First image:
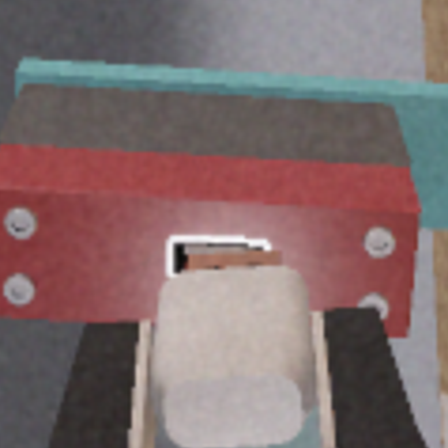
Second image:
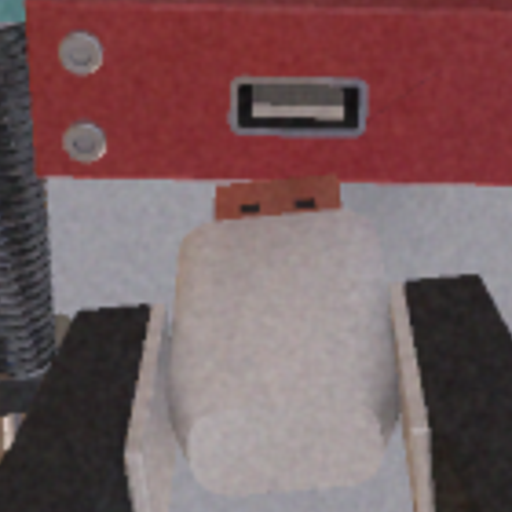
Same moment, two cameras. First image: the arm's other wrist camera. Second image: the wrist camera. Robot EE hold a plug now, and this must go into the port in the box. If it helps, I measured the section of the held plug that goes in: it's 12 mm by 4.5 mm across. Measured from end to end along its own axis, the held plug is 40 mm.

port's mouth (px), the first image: (218, 259)
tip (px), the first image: (234, 267)
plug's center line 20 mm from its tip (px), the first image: (234, 332)
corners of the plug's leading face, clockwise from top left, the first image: (187, 254), (279, 248), (281, 280), (190, 286)
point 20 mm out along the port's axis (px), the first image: (216, 320)
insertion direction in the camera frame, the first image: [-0.02, -0.29, 0.96]
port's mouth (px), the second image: (298, 106)
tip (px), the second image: (278, 198)
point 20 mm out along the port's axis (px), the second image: (302, 198)
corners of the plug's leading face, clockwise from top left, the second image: (214, 184), (338, 172), (341, 213), (220, 224)
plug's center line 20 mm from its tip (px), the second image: (281, 308)
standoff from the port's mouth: 12.4 mm
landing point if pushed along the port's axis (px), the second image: (277, 142)
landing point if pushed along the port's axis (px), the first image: (234, 232)

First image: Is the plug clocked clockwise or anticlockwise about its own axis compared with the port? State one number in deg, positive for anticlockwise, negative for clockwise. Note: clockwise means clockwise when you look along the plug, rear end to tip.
+7

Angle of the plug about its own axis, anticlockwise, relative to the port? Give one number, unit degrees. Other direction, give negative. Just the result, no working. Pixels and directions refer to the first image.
+7

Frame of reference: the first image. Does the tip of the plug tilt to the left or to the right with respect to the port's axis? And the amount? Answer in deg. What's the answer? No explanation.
0 degrees

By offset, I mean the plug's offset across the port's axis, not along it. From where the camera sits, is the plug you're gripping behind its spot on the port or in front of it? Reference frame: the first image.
In front

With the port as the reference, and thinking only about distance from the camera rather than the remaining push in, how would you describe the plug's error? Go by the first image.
Closer to the camera than the target

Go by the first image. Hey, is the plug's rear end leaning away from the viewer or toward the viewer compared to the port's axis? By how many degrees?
0 degrees

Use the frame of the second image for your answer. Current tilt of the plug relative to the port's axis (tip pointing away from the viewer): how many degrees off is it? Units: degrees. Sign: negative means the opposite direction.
0
